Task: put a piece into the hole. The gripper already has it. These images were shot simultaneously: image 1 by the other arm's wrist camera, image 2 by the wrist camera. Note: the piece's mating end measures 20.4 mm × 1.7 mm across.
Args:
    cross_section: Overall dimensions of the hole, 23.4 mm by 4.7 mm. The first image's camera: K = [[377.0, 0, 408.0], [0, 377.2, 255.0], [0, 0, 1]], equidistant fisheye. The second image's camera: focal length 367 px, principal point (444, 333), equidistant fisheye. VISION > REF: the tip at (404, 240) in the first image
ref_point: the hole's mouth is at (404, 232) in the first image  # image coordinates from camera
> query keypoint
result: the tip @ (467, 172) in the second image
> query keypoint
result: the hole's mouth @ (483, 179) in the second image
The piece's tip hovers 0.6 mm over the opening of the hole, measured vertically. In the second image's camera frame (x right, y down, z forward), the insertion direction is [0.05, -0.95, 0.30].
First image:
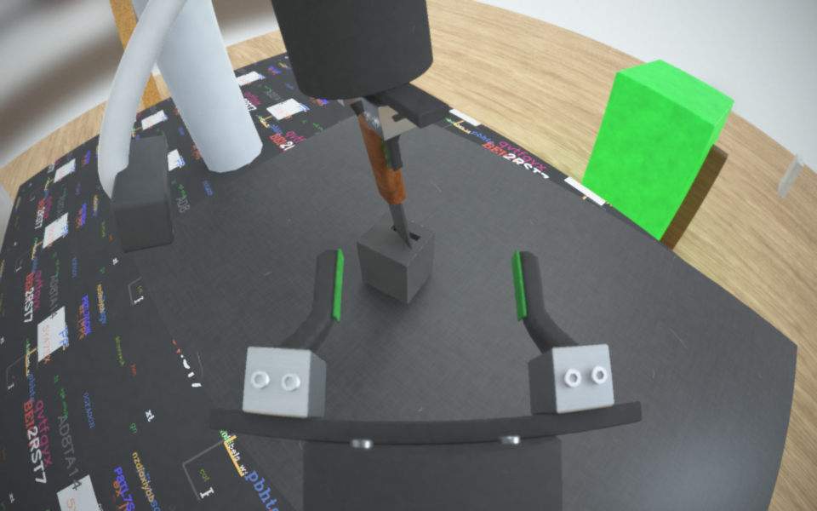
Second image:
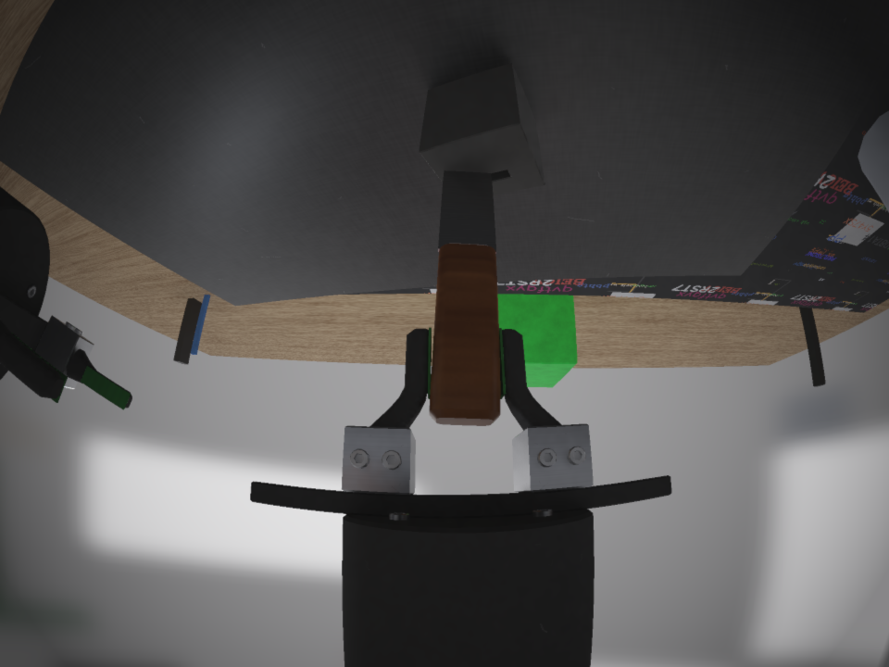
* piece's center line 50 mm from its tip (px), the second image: (467, 262)
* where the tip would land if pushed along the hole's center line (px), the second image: (467, 171)

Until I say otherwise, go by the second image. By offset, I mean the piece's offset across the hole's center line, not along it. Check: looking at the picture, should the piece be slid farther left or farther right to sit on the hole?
Farther right

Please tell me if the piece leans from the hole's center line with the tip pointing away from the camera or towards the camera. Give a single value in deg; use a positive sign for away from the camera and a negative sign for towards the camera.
9

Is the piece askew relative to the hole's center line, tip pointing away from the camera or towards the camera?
away
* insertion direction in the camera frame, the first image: [0.01, 0.65, 0.76]
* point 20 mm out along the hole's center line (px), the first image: (404, 212)
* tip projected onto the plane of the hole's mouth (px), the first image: (404, 241)
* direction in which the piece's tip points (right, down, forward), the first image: [0.15, 0.58, 0.80]

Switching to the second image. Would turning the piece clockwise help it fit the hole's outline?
No.

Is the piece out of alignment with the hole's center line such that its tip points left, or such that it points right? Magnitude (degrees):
left, 1°

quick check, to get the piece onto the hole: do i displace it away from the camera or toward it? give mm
away from the camera, 5 mm

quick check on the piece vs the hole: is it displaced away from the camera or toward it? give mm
toward the camera, 5 mm
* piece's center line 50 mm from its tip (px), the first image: (391, 190)
